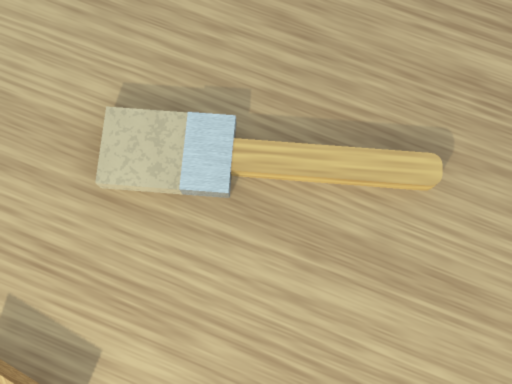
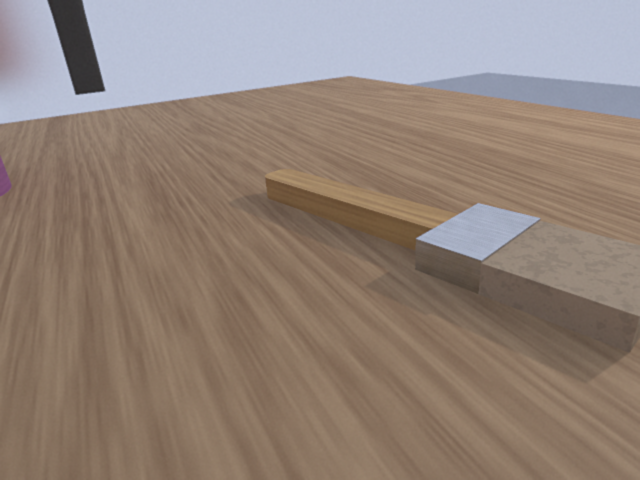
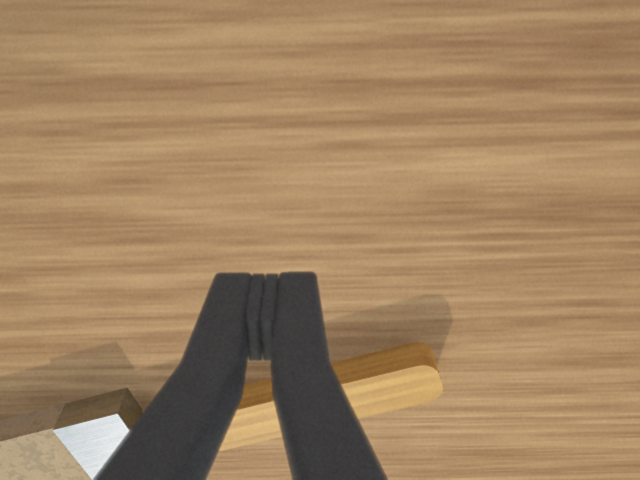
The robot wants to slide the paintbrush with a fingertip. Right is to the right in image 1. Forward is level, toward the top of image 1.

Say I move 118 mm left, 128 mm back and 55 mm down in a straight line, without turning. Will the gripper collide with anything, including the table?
No.
